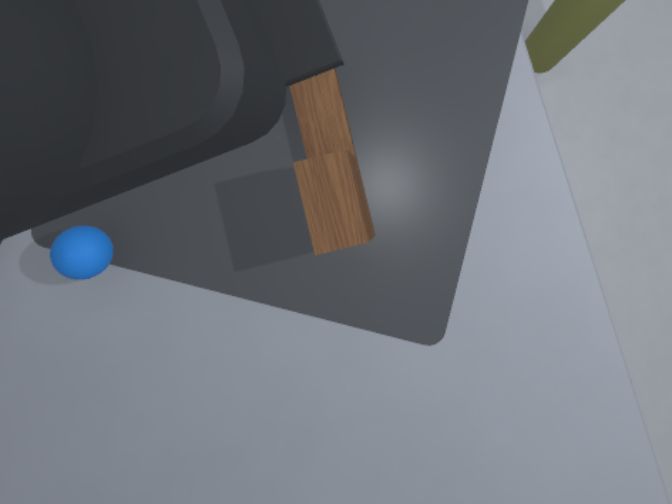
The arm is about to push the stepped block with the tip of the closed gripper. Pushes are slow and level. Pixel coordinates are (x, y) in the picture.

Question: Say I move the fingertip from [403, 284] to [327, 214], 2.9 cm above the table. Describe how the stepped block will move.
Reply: It slides, and turns clockwise by about 10° (seen from above).
